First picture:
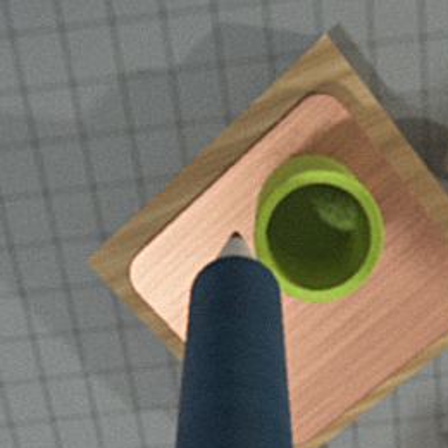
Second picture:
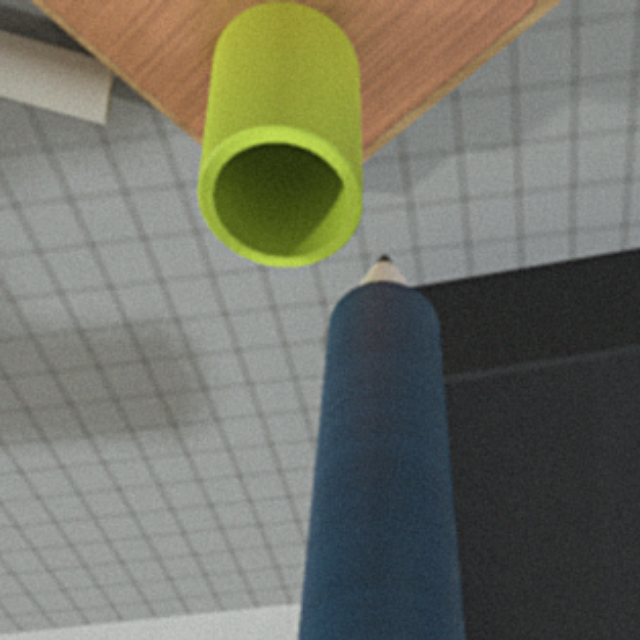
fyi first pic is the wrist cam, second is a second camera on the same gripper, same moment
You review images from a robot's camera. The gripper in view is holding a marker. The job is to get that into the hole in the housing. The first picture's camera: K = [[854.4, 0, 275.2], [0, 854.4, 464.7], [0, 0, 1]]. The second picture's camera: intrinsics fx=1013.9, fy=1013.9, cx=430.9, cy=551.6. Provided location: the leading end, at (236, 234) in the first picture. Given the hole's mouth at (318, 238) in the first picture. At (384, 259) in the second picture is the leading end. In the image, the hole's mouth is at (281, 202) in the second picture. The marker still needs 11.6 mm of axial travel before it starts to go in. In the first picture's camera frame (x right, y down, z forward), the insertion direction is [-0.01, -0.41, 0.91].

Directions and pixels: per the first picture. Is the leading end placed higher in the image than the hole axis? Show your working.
Leading end at (236, 234), hole at (318, 238)
Gap along the axis ≈ 11.6 mm
Pushed straight in, it lands at (238, 225)
Its miss has a component of 12.9 px up in the image
Scale that way ≈ 4.99 px/mm
Offset = 12.9 / 4.99 = 2.6 mm
So: yes

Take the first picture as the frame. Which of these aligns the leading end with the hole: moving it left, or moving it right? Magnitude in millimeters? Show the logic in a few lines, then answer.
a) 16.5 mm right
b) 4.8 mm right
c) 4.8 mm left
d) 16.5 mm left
Leading end at (236, 234), hole at (318, 238)
Gap along the axis ≈ 11.6 mm
Pushed straight in, it lands at (238, 225)
Its miss has a component of 80.4 px left
Scale that way ≈ 4.87 px/mm
Offset = 80.4 / 4.87 = 16.5 mm
So: a

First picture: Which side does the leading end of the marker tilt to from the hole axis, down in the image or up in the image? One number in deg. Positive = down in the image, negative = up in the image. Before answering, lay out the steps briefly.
Leading end at (236, 234)
50 mm back along its center line: (234, 379)
If it were straight, that would be at (223, 293)
The difference has a component of 89.6 px down in the image
At about 6.82 px/mm, that's 89.6 / 6.82 = 13.1 mm
Its back end leans asin(13.1 / 50) = 15° that way, so its leading end points up in the image
So: -15

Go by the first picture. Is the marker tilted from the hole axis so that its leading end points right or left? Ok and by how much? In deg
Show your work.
Leading end at (236, 234)
50 mm back along its center line: (234, 379)
If it were straight, that would be at (223, 293)
The difference has a component of 9.2 px right
At about 7.0 px/mm, that's 9.2 / 7.0 = 1.3 mm
Its back end leans asin(1.3 / 50) = 1° that way, so its leading end points left
So: left, 1°

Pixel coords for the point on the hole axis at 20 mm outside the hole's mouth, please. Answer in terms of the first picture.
(324, 256)

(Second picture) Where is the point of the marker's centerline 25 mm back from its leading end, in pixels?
(383, 332)

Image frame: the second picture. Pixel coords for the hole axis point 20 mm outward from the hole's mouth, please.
(277, 283)

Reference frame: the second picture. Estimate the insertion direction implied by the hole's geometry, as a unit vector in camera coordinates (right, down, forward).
[-0.06, -0.81, 0.58]

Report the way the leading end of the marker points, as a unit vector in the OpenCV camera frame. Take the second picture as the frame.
[-0.03, -0.63, 0.77]

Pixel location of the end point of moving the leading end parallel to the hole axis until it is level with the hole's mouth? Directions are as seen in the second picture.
(382, 214)
